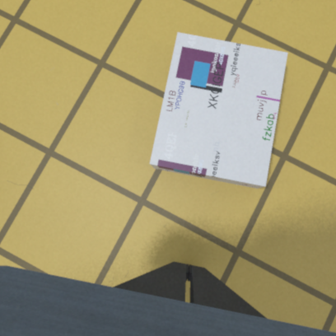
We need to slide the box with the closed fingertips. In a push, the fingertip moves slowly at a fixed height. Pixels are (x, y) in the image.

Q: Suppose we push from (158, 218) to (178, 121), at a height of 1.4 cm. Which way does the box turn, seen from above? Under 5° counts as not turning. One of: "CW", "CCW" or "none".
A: CW
